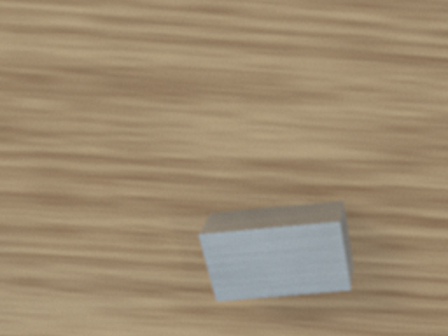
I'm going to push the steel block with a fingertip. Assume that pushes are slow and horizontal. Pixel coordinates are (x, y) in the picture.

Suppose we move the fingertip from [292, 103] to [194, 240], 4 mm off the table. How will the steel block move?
It slides, and turns counterclockwise by about 25° (seen from above).
